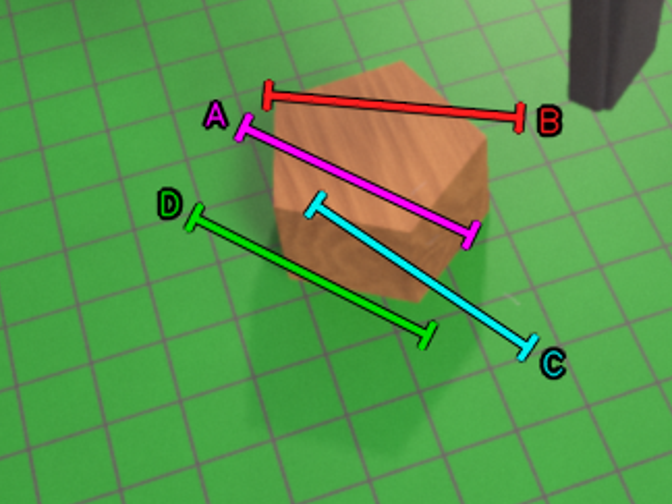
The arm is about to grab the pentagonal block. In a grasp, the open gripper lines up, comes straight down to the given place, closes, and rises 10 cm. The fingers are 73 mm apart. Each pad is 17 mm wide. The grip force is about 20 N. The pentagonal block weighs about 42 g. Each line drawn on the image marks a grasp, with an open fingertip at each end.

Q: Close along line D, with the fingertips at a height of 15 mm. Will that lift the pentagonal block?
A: No.
